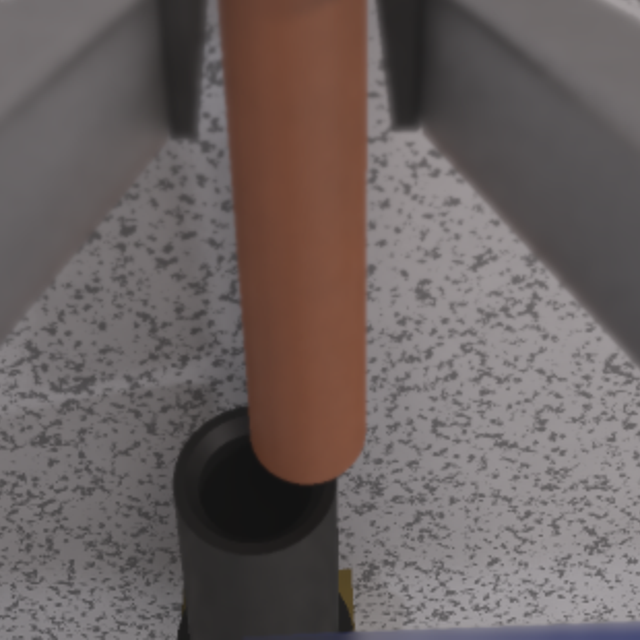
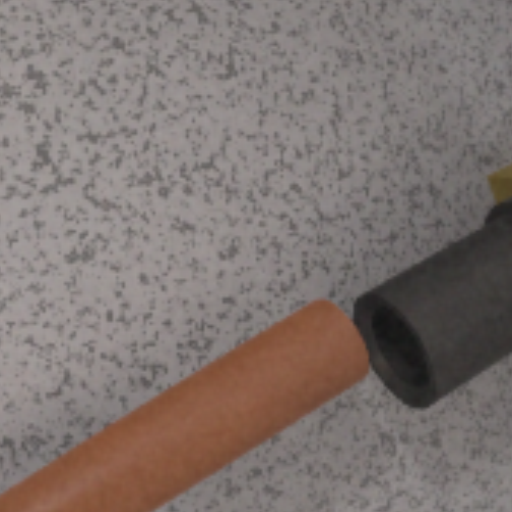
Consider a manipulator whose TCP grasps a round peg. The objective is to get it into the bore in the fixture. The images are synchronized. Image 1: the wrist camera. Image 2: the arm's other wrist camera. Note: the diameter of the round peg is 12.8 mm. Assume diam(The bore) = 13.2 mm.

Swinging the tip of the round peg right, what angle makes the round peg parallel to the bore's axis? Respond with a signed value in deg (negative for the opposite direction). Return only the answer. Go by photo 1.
-0.5
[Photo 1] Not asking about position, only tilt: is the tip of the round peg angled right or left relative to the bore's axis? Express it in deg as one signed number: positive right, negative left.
0.5
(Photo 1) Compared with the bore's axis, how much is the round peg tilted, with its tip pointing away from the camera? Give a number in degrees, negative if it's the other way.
1.3
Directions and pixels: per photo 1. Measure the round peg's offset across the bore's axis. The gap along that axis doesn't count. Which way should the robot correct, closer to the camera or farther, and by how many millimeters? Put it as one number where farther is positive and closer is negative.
+0.6 mm
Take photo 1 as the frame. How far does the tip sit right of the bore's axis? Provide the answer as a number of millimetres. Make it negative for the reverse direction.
6.2
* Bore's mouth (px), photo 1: (255, 476)
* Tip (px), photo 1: (308, 430)
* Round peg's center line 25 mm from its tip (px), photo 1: (302, 275)
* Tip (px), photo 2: (339, 339)
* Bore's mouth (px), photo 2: (393, 352)
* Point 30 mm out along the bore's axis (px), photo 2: (234, 447)
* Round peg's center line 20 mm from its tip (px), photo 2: (230, 406)
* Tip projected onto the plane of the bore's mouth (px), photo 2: (382, 314)
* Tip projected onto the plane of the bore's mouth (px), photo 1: (309, 477)
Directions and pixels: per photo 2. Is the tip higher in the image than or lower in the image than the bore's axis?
Higher
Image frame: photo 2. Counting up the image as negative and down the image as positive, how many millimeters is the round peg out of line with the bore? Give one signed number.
-5.4 mm
